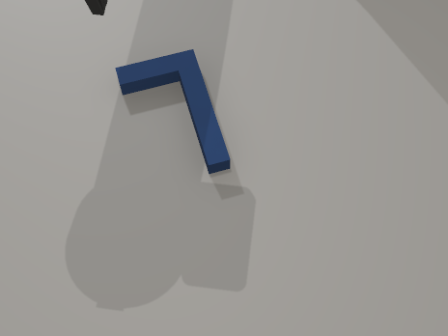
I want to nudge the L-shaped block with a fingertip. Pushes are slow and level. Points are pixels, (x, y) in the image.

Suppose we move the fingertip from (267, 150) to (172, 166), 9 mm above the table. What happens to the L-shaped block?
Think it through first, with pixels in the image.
In the image, it goes mostly left.
The center of mass is at (183, 98).
The push's line passes below the center of mass.
Pushing left, below the center of mass, turns it clockwise.
Answer: It slides, and turns clockwise by about 30° (seen from above).
